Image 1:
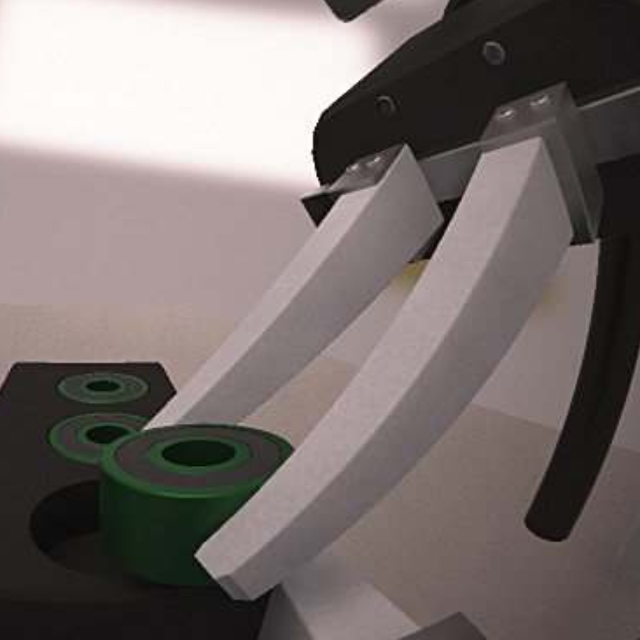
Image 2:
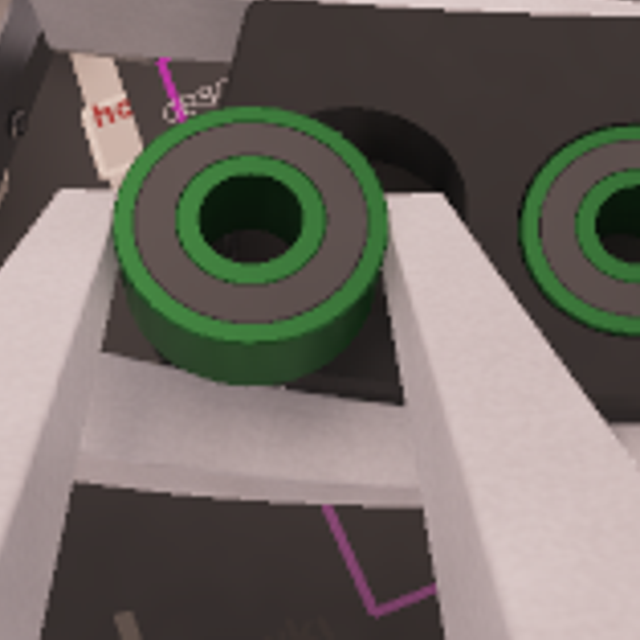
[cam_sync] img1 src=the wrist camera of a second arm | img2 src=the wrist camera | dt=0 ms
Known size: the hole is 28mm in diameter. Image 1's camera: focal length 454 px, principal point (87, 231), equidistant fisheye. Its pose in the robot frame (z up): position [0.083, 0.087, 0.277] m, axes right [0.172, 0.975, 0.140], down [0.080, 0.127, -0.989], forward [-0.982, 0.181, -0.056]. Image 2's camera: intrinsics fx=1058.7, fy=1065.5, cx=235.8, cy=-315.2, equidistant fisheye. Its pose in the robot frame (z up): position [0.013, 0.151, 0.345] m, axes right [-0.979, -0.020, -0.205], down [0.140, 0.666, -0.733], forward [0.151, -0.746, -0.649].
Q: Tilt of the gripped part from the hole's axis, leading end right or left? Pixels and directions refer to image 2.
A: Left
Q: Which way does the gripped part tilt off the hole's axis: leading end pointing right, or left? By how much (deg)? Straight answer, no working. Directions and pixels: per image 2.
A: Left, 7 deg
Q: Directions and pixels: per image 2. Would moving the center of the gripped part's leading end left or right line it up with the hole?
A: Right
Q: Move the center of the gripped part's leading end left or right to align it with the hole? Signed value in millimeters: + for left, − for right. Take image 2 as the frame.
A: -11.5
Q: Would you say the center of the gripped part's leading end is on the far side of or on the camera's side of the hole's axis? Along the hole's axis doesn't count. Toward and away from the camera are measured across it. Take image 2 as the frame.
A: Camera's side
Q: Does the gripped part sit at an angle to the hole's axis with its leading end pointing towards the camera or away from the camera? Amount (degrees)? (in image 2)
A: Away, 1 deg
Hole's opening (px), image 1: (116, 521)
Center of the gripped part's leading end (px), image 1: (195, 531)
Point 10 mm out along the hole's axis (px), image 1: (118, 470)
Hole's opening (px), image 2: (344, 207)
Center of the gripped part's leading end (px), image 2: (250, 270)
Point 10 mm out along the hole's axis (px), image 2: (339, 165)
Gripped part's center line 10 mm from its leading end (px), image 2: (250, 231)
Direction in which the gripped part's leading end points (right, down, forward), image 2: [0.00, 0.83, 0.56]
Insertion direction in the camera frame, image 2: [0.13, 0.82, 0.56]
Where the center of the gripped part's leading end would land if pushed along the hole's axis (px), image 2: (253, 282)
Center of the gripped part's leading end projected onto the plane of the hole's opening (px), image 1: (192, 547)
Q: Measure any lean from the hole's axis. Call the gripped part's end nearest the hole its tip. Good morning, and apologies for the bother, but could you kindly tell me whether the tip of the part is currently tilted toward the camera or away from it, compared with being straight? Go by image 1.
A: Toward
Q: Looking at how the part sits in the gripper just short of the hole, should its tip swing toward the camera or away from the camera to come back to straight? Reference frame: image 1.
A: Its tip should swing 7° away from the camera.
